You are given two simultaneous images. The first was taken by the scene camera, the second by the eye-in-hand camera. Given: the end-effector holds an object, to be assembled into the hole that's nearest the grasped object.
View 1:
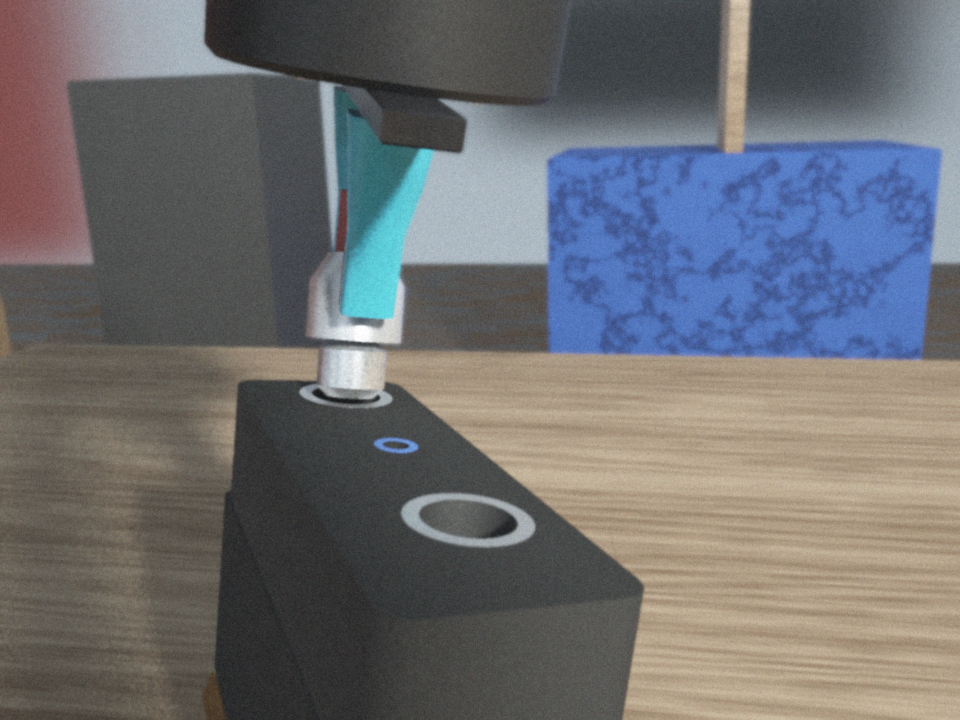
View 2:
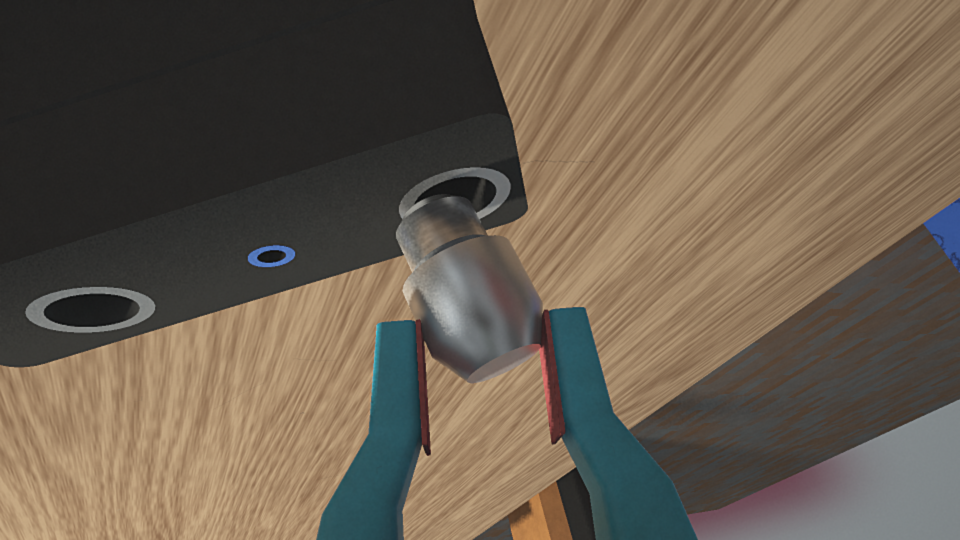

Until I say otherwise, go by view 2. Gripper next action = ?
Tilt the object's back end 11 degrees left, pivoting on its tip. Move the object 5.7 mm right. Then slide it straight in.
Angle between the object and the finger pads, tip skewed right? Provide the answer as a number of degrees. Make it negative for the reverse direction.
-20
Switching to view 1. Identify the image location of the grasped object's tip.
[349, 396]
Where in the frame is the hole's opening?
[346, 395]
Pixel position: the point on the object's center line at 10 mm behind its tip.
[352, 356]
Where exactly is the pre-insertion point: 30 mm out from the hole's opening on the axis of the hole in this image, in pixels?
[356, 277]
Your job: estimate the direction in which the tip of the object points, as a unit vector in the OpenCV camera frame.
[-0.07, 1.00, 0.02]
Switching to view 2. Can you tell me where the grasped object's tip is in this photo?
[429, 211]
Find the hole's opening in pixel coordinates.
[455, 200]
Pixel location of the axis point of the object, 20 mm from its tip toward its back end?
[470, 295]
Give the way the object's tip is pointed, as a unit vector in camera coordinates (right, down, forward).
[-0.42, -0.84, 0.35]
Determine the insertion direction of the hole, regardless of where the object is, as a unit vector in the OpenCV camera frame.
[-0.25, -0.89, 0.38]
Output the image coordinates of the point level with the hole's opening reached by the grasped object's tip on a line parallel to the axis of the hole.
[428, 206]
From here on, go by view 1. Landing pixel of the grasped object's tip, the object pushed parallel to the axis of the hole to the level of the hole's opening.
[349, 401]
